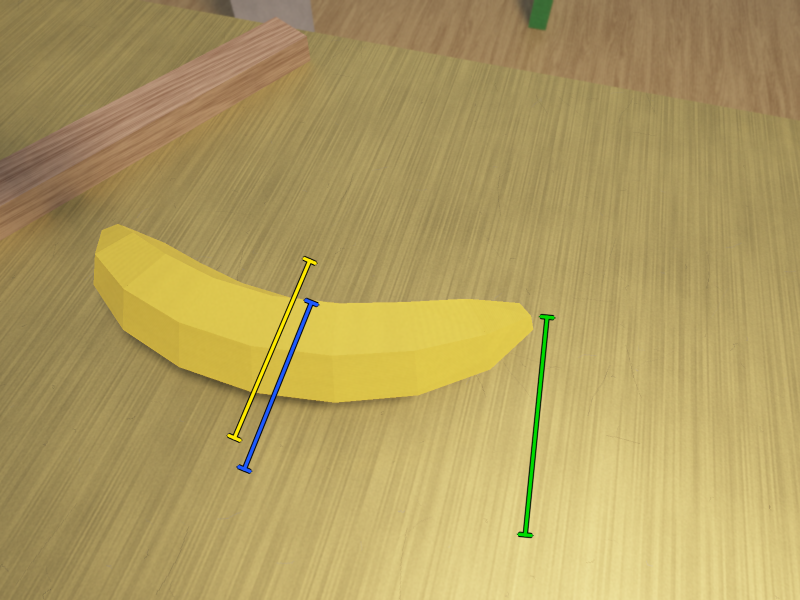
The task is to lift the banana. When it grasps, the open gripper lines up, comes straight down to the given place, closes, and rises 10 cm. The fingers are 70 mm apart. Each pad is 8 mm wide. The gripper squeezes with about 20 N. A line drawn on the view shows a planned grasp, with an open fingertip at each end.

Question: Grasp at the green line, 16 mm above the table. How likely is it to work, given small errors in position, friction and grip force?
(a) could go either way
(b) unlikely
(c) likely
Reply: b
